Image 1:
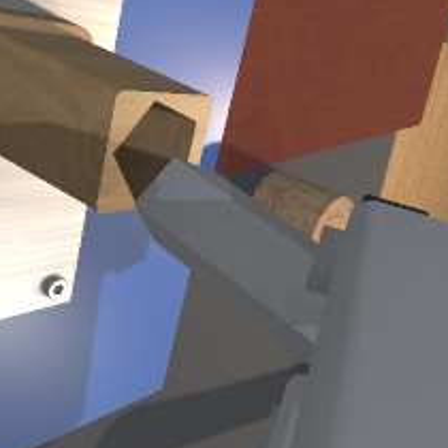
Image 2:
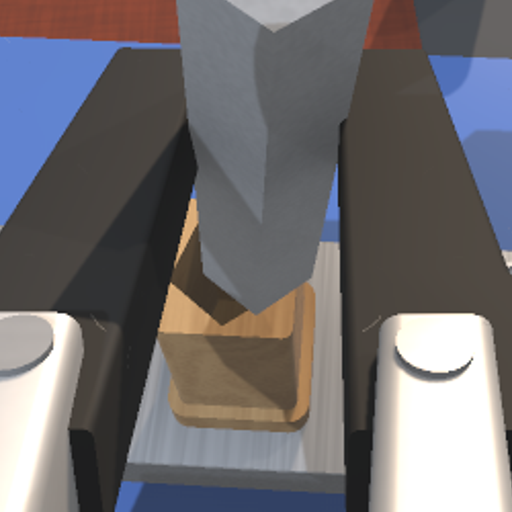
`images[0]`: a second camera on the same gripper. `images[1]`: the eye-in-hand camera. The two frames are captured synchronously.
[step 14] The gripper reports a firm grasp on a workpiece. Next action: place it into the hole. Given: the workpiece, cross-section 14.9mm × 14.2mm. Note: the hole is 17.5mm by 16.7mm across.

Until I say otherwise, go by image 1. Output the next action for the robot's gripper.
Swing the workpiece's rear end 7 degrees up in the image and 4 degrees away from the camera, pivoting on its leading end. Roll it 3 degrees clockwise, as seen from its rear end. Move the workpiece 5.4 mm up in the image. Then guide it straight in.
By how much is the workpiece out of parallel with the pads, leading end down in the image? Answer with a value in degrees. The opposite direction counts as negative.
-4
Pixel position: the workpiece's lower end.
(176, 198)
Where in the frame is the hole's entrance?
(158, 151)
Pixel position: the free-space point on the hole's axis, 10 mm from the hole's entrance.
(203, 174)
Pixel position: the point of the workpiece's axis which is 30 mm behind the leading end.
(308, 296)
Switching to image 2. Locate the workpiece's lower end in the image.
(258, 258)
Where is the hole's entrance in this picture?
(229, 264)
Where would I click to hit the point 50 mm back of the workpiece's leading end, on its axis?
(269, 82)
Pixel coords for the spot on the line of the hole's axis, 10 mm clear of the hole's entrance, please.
(224, 234)
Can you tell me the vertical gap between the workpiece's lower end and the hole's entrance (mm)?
7.7 mm
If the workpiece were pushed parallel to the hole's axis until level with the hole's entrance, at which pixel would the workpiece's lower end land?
(261, 281)
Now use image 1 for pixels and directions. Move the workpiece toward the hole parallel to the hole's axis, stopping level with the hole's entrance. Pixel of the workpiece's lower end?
(141, 180)
